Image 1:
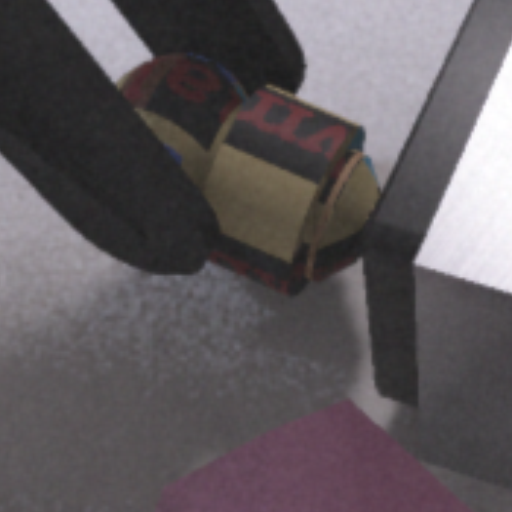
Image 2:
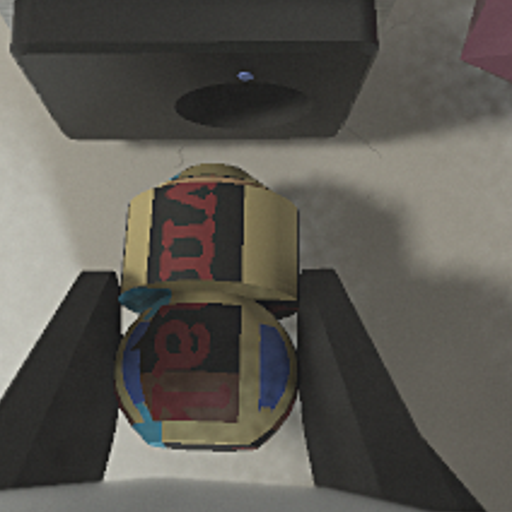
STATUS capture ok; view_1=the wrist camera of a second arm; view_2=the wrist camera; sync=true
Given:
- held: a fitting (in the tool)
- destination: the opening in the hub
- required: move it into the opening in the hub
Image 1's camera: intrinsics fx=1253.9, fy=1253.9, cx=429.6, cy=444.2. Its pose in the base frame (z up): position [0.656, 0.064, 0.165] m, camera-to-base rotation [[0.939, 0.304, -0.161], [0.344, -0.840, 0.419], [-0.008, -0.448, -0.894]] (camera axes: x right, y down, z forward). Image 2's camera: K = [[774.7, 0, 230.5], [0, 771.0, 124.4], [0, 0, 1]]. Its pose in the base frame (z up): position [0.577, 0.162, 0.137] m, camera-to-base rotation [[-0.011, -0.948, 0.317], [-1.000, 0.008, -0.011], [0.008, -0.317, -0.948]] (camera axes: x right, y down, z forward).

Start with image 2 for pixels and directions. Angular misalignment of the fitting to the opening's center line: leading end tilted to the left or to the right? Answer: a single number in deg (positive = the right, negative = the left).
2
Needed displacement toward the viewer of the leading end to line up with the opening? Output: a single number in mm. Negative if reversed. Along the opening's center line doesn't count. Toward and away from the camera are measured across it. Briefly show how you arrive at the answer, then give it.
Image 2: leading end at [215, 176], opening at [243, 107]
Image 1: leading end at [367, 230], opening at [412, 236]
Let g be the gap along the axis, d the offset away from image 2's camera, and s the offset to the right in image 2
s ≈ -4.5 mm
In image 2 it looks 11.1 mm out along the axis: 0.94 g + 0.34 d + 0.01 s = 11.1
In image 1 it looks 1.1 mm across the axis (down is positive): 0.57 d + 0.82 s = 1.1
Solving: g = 8.8 mm, d = 8.4 mm
Final answer: 8.4
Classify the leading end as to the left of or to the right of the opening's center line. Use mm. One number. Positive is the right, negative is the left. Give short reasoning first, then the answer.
Leading end at [215, 176], opening at [243, 107]
Gap along the axis ≈ 8.8 mm
Pushed straight in, it lands at [215, 125]
Its miss has a component of 28.3 px to the left
Scale that way ≈ 6.3 px/mm
Offset = 28.3 / 6.3 = 4.5 mm
Final answer: -4.5
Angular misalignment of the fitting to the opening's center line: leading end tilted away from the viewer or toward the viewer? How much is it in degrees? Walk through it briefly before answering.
If it were straight, the fitting would be seen about 75° from end-on
It's seen about 67° from end-on
Its rear end leans 75 - 67 = 8° toward the viewer, so its leading end points away from the viewer
Final answer: Away, 8 degrees
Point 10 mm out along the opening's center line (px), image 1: [344, 215]
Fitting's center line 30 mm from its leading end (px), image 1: [180, 148]
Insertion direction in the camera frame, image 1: [0.94, 0.30, -0.16]
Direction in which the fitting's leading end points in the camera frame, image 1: [0.91, 0.41, -0.04]
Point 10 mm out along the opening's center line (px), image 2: [244, 170]
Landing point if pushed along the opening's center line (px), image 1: [424, 247]
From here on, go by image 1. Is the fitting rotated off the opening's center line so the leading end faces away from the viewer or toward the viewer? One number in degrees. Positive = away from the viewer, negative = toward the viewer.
6
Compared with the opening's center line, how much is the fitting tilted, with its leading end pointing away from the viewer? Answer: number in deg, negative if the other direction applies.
6
